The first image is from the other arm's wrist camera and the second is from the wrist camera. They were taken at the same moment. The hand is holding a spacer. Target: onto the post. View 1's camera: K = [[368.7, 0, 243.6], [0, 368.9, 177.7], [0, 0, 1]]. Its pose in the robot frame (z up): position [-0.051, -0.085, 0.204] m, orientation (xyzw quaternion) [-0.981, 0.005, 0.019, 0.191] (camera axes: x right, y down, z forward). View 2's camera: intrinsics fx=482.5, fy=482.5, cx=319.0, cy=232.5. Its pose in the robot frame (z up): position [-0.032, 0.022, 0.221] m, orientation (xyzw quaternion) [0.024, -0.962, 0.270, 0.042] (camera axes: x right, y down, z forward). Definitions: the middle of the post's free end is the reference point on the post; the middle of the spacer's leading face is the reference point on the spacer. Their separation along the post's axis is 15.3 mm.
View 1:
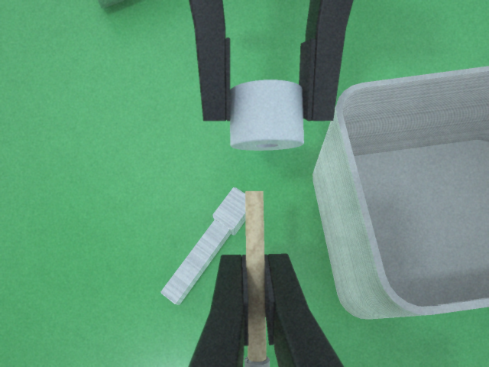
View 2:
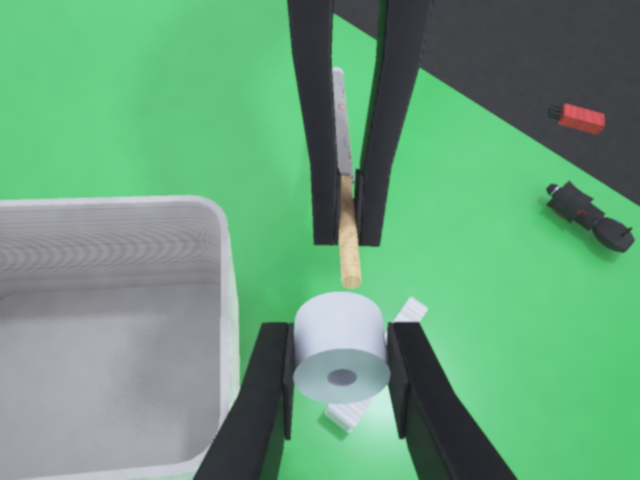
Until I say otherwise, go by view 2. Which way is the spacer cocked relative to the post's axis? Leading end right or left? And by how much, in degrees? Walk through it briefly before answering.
Leading end at [338, 320]
10 mm back along its center line: [340, 350]
If it were straight, that would be at [339, 350]
The difference has a component of 0.5 px right
At about 3.73 px/mm, that's 0.5 / 3.73 = 0.1 mm
Its rear end leans asin(0.1 / 10) = 1° that way, so its leading end points left
So: 1° left

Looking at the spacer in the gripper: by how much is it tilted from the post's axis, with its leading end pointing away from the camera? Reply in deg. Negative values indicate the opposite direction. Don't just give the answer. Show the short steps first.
If it were straight, the spacer would be seen about 51° from end-on
It's seen about 50° from end-on
Its rear end leans 51 - 50 = 1° closer to the camera, so its leading end points farther from the camera
So: +1

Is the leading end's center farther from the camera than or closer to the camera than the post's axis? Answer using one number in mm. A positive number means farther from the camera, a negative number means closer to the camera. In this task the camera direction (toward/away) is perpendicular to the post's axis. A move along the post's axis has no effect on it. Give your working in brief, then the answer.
View 2: leading end at [338, 320], post at [351, 282]
View 1: leading end at [267, 145], post at [254, 191]
Let g be the gap along the axis, d the offset away from view 2's camera, and s the offset to the right in view 2
s ≈ -4.6 mm
In view 2 it looks 10.7 mm out along the axis: 0.73 g + 0.68 d + 0.01 s = 10.7
In view 1 it looks 15.3 mm out along the axis: 1.0 g - 0.04 d + 0.01 s = 15.3
Solving: g = 15.3 mm, d = -0.6 mm
So: -0.6
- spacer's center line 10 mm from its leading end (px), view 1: [266, 116]
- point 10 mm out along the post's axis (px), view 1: [253, 161]
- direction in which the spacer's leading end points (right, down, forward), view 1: [0.03, 1.00, -0.05]
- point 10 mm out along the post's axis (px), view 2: [353, 307]
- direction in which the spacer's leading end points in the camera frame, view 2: [-0.02, -0.64, 0.77]
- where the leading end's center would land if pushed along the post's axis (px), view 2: [336, 281]
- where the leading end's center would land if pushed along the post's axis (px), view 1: [267, 191]

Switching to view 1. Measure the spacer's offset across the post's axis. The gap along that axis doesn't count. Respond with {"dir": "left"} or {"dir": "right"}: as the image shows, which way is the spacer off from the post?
{"dir": "right"}

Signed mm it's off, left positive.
-4.6 mm
